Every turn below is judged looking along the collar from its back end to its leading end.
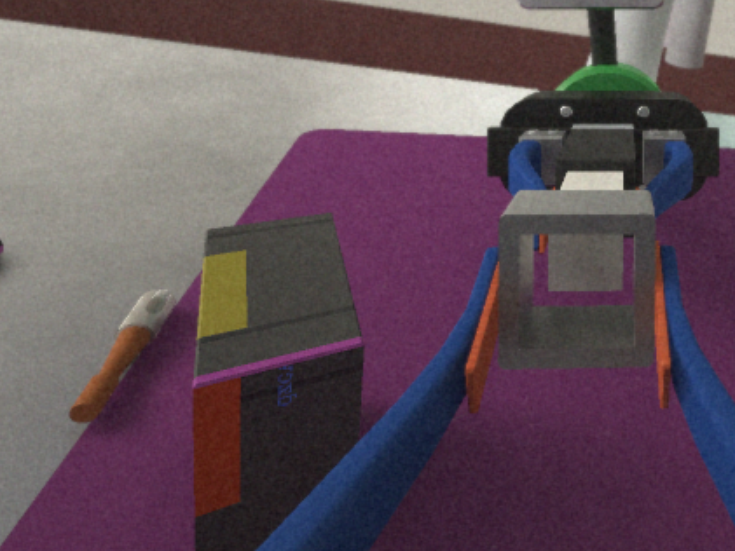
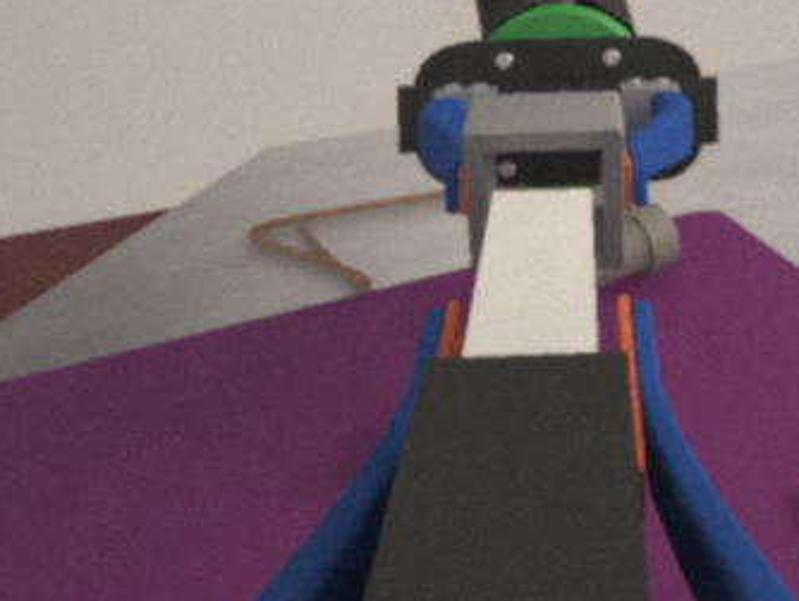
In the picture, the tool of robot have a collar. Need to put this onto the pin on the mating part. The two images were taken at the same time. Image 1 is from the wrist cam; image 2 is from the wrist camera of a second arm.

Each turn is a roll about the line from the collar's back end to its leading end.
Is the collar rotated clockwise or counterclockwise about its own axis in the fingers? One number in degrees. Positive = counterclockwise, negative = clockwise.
0
